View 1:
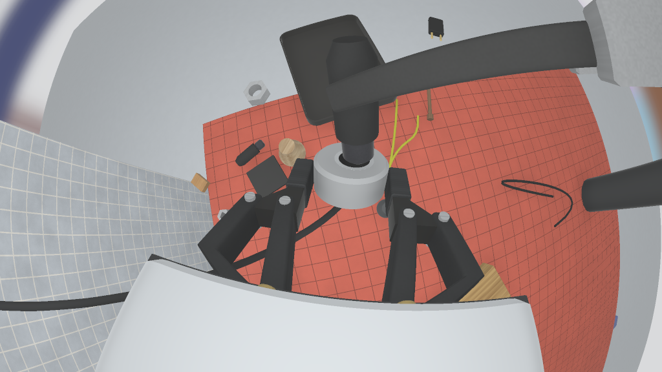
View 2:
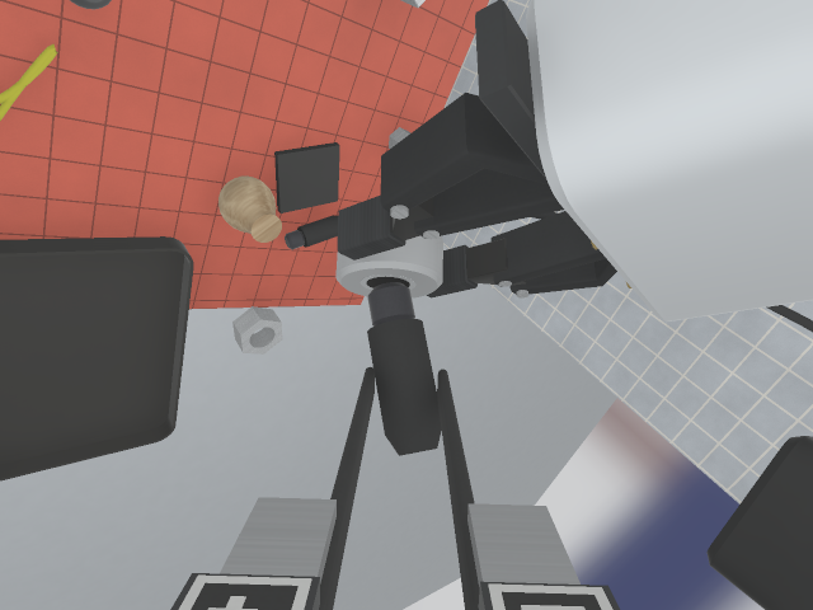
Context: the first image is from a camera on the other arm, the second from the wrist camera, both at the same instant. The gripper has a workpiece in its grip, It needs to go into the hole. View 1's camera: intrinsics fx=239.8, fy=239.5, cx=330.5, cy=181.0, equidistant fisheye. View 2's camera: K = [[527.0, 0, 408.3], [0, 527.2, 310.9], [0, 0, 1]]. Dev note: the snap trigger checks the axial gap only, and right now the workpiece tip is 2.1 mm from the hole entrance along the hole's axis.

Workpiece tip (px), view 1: (358, 157)
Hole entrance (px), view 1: (354, 158)
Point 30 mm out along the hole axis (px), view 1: (359, 98)
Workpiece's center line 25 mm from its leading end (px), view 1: (355, 110)
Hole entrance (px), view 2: (388, 283)
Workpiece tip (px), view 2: (387, 287)
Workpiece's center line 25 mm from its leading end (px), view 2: (401, 359)
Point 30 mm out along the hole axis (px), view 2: (384, 371)
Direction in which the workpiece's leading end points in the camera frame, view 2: [-0.18, -0.95, 0.26]
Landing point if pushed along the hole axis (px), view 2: (387, 281)
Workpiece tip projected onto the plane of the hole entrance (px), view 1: (358, 160)

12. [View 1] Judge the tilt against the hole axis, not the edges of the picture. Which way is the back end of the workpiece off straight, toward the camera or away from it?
Toward the camera, by 10°.

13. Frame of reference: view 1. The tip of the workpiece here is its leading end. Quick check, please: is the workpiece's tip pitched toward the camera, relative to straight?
No

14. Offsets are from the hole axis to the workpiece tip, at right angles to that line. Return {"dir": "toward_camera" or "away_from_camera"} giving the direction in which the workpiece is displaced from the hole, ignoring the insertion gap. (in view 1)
{"dir": "toward_camera"}

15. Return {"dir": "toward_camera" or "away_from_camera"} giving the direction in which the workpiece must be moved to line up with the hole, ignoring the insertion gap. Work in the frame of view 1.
{"dir": "away_from_camera"}

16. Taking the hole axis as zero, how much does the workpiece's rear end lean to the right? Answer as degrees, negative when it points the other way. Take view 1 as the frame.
-7

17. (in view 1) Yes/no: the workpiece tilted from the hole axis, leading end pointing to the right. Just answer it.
Yes

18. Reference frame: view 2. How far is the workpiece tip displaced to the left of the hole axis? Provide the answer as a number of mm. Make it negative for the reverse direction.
0

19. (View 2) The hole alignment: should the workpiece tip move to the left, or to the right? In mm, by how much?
0 mm

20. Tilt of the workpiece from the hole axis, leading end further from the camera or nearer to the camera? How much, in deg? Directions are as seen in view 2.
0°

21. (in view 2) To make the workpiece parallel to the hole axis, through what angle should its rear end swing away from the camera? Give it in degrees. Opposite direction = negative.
0
